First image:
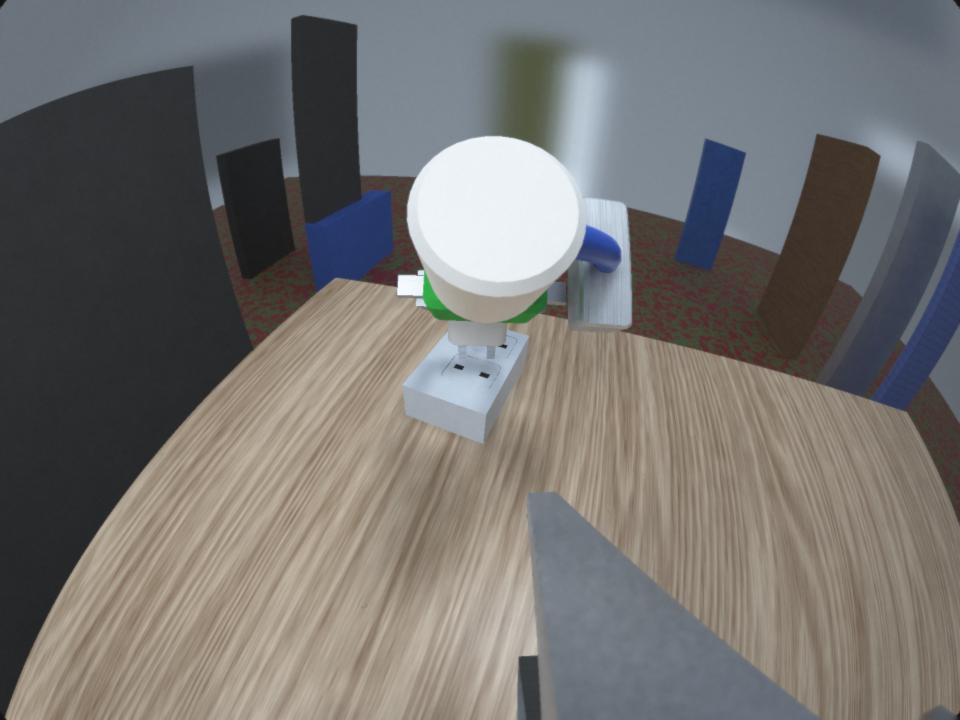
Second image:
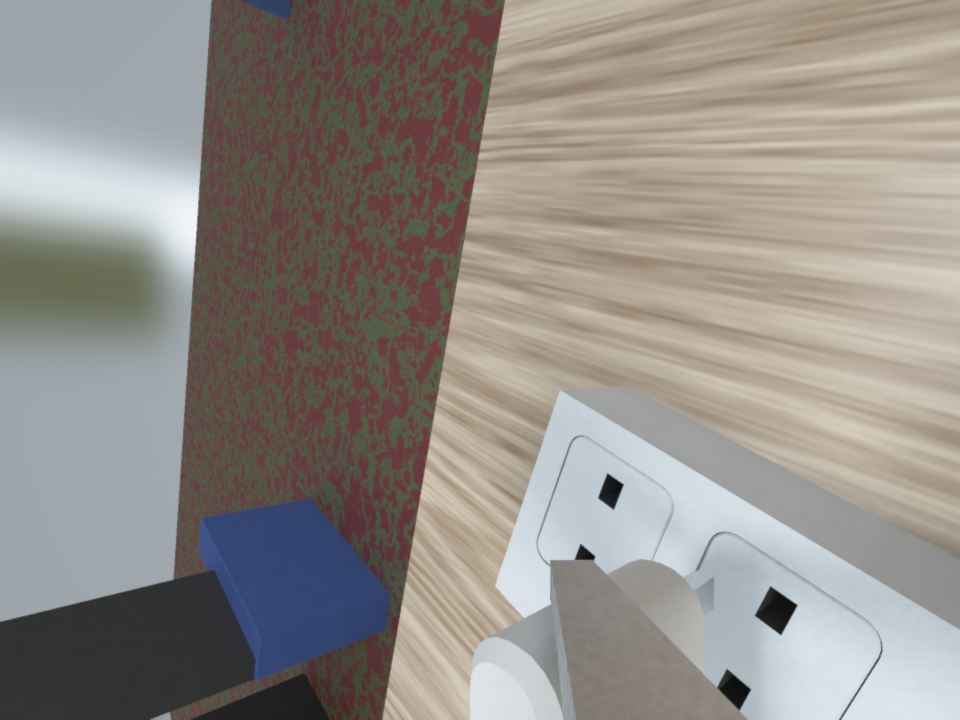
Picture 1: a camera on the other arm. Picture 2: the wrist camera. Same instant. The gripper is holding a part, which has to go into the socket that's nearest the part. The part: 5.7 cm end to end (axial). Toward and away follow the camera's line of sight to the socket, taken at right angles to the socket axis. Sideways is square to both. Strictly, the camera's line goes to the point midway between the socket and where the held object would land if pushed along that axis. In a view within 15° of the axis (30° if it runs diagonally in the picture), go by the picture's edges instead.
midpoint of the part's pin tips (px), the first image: [476, 357]
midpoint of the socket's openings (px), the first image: [471, 371]
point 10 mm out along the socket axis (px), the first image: [472, 361]
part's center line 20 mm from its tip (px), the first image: [477, 337]
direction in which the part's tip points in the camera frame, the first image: [-0.03, 0.75, 0.66]
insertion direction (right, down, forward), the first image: [-0.05, 0.77, 0.64]
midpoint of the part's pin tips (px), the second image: [705, 643]
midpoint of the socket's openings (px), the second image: [753, 652]
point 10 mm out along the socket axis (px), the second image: [731, 672]
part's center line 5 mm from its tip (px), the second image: [693, 653]
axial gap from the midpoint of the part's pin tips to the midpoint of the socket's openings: 9.9 mm
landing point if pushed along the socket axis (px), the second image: [727, 626]
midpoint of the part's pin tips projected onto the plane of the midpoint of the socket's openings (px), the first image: [475, 366]

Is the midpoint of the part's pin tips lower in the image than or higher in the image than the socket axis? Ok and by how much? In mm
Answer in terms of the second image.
6.1 mm higher

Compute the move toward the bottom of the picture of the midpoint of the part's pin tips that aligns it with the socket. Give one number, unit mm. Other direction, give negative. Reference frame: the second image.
6.1

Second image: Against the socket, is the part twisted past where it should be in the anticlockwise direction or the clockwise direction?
anticlockwise

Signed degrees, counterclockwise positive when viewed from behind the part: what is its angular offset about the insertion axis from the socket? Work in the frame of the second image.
+23

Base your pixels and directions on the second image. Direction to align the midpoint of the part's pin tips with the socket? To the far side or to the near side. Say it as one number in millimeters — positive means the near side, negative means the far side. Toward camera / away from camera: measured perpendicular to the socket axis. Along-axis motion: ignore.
0.5

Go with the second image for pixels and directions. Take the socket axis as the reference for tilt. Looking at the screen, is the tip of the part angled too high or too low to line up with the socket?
Too high

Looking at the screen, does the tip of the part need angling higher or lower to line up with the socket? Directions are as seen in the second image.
Lower
